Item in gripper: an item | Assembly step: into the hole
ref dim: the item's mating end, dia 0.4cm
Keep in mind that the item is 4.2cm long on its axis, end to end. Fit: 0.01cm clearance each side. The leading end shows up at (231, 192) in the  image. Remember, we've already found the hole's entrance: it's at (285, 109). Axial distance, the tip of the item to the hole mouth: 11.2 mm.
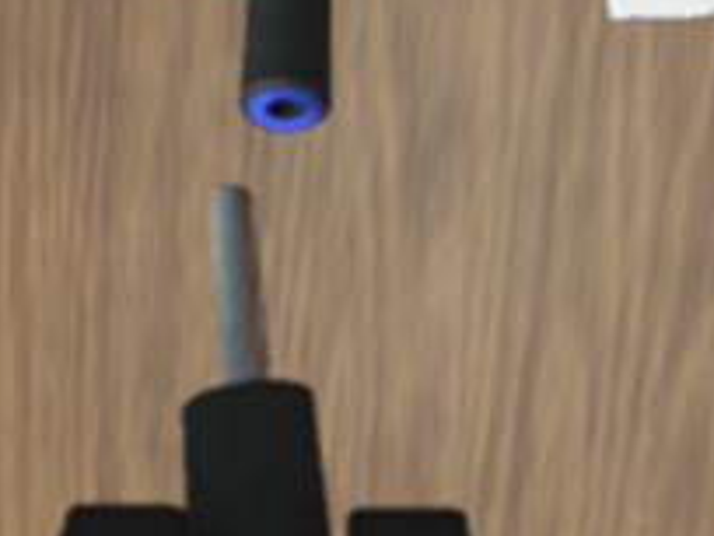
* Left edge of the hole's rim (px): (263, 108)
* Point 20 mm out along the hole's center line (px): (277, 308)
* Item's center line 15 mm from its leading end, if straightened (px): (218, 365)
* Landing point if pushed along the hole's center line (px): (239, 86)

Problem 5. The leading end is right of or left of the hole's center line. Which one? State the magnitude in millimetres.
Left, 5 mm

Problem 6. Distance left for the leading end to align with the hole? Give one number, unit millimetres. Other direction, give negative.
-5

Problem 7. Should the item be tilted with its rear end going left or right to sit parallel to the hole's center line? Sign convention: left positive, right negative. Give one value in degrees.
8.0

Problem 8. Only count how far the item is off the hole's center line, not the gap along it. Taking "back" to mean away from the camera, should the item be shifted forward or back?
back
